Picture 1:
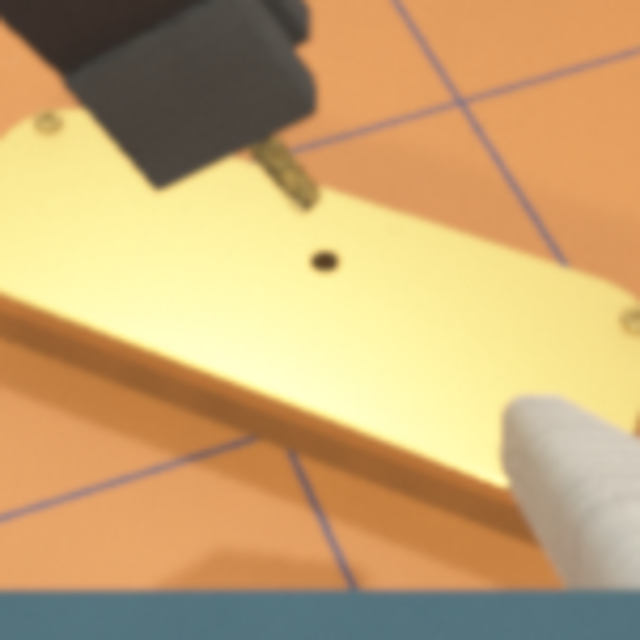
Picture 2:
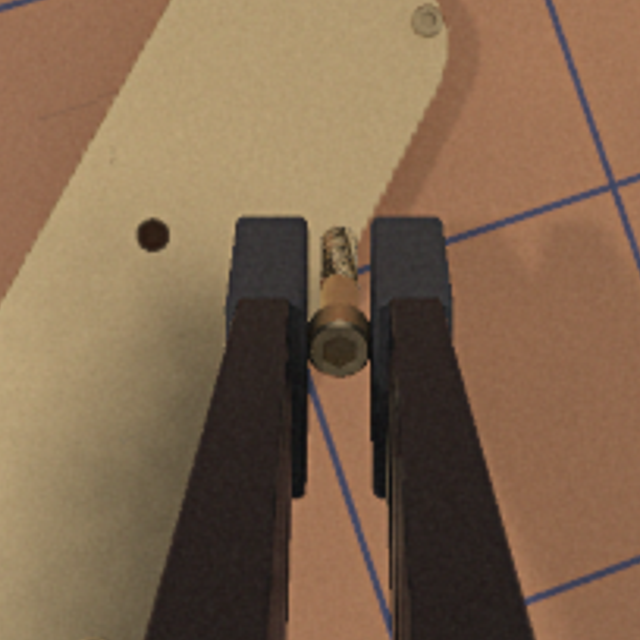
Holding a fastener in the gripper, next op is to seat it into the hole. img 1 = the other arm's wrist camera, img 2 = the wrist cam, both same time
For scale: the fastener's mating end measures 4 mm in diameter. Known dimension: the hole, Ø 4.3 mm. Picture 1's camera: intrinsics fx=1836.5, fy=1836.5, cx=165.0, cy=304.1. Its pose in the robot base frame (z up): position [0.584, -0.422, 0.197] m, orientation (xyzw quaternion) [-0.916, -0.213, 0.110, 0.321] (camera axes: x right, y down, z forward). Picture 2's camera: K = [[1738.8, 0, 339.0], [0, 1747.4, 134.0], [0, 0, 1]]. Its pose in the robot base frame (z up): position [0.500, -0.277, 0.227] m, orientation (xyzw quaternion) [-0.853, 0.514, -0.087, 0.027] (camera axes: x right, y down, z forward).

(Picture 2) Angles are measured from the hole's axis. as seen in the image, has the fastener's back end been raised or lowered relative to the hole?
it's been lowered.
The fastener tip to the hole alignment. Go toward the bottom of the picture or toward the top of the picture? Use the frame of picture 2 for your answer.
Up
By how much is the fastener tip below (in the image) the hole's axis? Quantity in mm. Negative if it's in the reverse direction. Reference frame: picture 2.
3
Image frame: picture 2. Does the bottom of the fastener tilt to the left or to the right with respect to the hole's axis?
Right
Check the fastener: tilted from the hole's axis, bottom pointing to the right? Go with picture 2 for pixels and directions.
Yes
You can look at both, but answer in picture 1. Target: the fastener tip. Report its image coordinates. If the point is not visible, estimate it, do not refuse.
(308, 201)
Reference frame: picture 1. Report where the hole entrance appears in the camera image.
(325, 261)
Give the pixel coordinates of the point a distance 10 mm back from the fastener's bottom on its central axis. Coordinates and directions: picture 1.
(263, 145)
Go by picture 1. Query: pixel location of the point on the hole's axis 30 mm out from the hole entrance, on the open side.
(325, 103)
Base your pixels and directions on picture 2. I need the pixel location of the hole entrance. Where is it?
(153, 235)
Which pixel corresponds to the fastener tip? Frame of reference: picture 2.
(339, 240)
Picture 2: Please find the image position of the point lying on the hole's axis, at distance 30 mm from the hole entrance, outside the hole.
(157, 213)
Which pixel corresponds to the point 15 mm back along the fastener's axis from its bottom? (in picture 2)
(339, 305)
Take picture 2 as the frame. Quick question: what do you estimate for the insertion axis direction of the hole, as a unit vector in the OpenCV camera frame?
[-0.12, 0.13, 0.98]
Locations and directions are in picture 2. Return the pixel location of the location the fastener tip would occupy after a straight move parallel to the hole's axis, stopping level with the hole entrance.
(307, 260)
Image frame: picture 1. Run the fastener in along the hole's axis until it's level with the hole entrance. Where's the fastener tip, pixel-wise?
(309, 377)
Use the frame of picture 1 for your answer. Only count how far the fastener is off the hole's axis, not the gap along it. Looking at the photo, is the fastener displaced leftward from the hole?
Yes
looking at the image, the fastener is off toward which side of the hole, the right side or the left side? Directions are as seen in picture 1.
the left side
